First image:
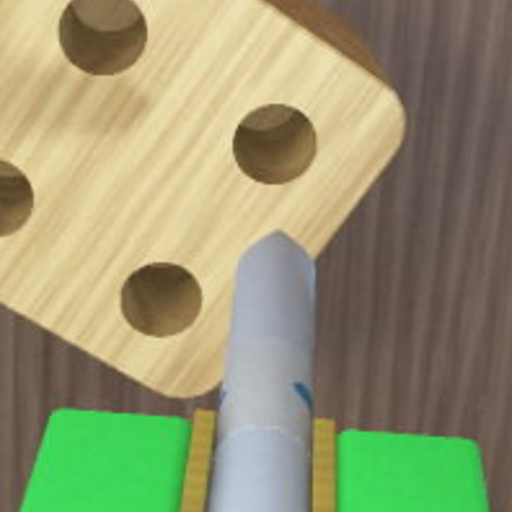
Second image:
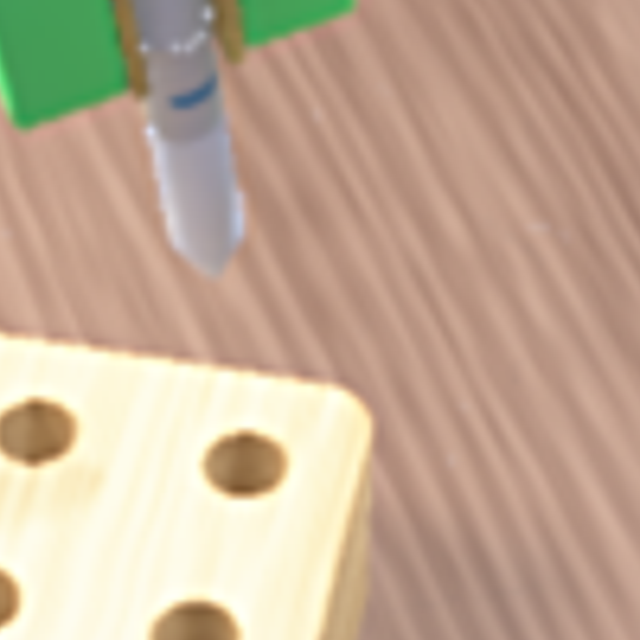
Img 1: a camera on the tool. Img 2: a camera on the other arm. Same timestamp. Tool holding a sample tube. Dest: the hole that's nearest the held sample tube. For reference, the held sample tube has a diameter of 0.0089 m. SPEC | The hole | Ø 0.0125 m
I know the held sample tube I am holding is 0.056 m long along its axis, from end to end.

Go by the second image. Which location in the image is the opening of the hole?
(244, 464)
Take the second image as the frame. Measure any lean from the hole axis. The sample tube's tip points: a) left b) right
b
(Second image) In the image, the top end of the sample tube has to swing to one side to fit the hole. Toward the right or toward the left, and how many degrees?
Toward the right, 5°
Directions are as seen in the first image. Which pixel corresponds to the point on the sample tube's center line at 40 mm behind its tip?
(262, 450)
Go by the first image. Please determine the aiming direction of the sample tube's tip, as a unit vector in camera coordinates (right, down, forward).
[0.03, -0.42, 0.91]
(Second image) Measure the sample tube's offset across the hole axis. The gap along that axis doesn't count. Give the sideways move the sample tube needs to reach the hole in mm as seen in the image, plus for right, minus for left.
+2.8 mm
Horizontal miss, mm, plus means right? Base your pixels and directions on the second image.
-2.8 mm
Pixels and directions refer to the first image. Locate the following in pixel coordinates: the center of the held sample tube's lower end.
(278, 238)
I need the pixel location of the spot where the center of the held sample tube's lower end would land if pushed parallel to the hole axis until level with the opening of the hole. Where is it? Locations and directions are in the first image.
(256, 141)
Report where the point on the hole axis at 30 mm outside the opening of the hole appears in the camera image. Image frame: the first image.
(296, 224)
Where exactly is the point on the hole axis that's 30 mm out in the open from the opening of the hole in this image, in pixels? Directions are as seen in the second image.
(238, 302)
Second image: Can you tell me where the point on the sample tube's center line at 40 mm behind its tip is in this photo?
(170, 34)
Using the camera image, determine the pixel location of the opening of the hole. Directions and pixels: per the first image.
(275, 144)
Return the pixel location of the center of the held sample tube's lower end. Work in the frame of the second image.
(214, 272)
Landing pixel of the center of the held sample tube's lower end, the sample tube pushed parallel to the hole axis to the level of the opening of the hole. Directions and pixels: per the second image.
(224, 467)
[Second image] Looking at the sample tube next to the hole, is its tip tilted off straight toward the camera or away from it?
Its tip is tilted off away from the camera.
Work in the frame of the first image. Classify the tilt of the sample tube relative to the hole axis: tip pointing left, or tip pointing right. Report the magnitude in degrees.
Right, 8°
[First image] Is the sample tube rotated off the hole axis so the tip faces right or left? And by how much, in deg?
Right, 8°
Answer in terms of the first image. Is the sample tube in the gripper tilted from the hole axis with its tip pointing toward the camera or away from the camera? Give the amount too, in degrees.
Toward, 4°
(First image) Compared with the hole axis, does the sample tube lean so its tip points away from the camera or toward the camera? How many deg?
Toward, 4°
